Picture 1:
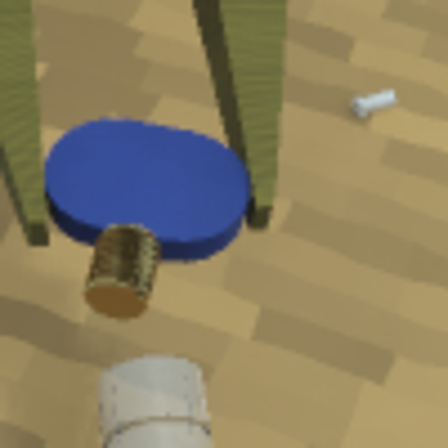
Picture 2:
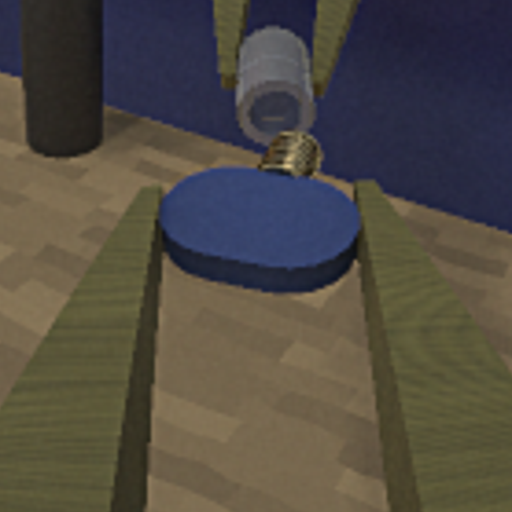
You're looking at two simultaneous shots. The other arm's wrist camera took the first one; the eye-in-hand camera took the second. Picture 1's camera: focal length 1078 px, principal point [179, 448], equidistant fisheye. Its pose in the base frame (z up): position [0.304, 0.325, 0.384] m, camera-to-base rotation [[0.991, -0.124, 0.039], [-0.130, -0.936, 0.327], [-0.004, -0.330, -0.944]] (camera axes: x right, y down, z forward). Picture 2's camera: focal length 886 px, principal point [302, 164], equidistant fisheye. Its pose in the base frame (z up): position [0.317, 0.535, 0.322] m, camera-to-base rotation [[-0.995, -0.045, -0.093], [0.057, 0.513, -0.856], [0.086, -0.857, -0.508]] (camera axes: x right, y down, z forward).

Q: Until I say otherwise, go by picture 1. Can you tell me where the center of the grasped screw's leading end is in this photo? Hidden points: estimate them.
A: [114, 302]

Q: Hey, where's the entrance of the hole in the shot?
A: [148, 381]

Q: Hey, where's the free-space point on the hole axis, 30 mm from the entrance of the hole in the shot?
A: [125, 210]

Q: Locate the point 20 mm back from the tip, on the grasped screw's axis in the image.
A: [143, 198]

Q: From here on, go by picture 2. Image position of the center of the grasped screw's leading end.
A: [297, 151]

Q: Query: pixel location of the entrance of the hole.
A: [275, 113]

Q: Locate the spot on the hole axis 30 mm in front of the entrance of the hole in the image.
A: [280, 208]

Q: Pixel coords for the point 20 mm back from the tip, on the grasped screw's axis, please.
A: [262, 219]

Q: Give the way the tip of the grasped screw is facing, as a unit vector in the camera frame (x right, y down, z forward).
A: [0.27, -0.57, 0.77]

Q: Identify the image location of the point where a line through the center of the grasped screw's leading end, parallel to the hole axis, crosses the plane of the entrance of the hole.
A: [293, 112]

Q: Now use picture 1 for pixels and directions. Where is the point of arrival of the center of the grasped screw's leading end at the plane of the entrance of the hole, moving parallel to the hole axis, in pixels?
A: [124, 383]

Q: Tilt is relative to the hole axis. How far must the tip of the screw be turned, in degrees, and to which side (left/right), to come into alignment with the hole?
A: 18 degrees, right

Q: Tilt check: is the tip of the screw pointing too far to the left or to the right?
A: left

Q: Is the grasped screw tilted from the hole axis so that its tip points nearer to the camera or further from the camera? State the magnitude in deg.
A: 4° nearer

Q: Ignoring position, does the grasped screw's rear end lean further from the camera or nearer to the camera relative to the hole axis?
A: Further

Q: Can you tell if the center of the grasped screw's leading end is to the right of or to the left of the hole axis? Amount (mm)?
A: 3.4 mm left

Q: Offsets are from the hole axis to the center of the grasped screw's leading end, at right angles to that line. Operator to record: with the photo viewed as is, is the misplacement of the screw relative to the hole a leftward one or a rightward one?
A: Leftward

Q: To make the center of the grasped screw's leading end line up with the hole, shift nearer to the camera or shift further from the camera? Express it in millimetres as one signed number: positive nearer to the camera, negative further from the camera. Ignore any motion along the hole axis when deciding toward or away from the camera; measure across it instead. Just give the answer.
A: -0.5
